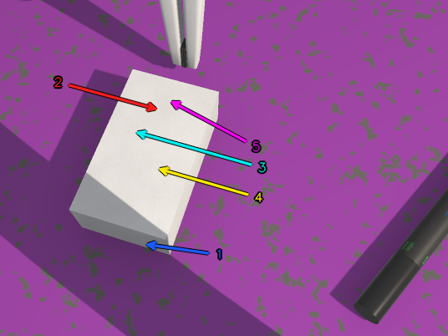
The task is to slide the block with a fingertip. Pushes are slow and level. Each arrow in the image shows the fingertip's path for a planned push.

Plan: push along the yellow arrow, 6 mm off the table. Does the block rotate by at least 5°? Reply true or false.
false
